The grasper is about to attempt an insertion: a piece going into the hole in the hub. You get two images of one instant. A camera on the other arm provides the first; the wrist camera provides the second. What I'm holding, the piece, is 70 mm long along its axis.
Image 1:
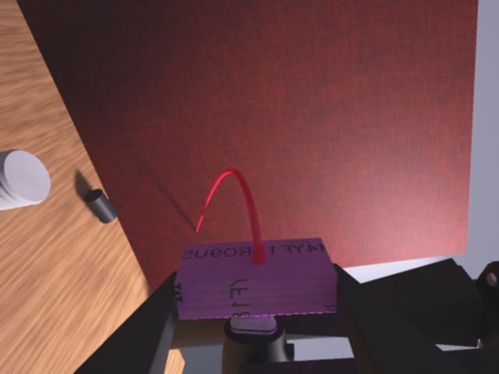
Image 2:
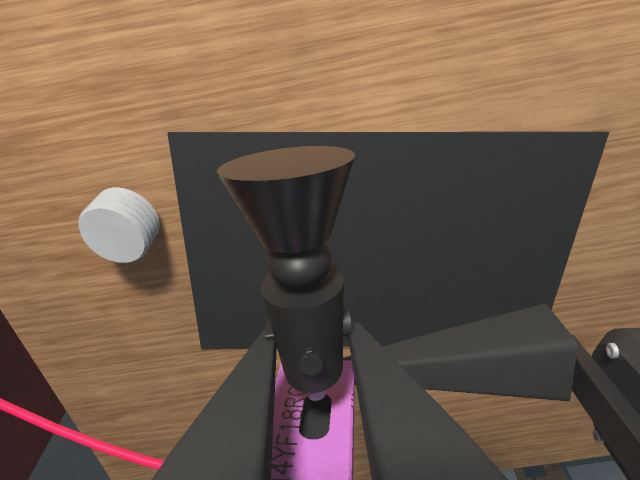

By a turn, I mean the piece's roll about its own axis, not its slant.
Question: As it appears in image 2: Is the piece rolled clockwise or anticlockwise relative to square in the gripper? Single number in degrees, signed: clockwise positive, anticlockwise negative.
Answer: 0
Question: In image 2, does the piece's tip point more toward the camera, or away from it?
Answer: away
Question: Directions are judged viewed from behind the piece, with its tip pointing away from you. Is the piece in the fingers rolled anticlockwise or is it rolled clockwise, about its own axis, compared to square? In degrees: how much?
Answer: 0°
